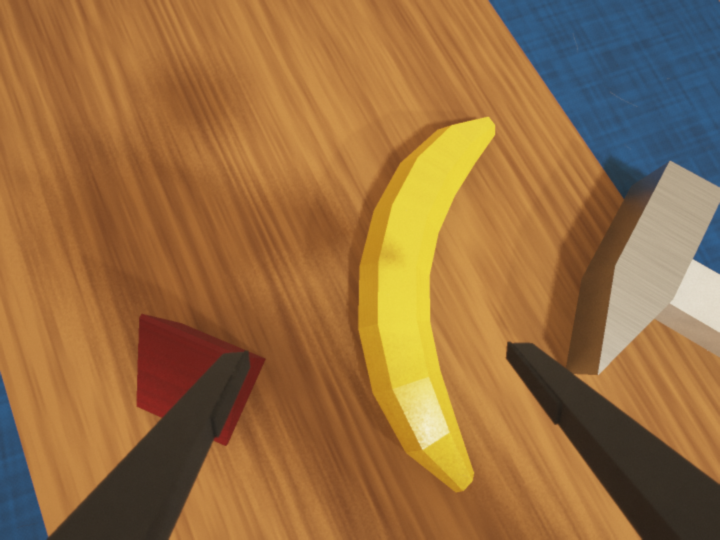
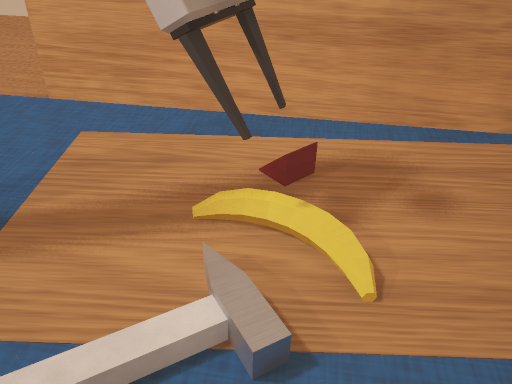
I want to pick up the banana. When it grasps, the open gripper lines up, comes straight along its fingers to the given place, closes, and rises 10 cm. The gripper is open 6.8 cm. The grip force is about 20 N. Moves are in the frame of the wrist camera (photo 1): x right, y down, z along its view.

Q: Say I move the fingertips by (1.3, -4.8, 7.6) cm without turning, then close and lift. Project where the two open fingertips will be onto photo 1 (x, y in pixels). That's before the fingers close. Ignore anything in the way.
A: (325, 214) and (475, 210)

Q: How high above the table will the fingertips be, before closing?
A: 3.4 cm

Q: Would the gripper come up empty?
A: Yes
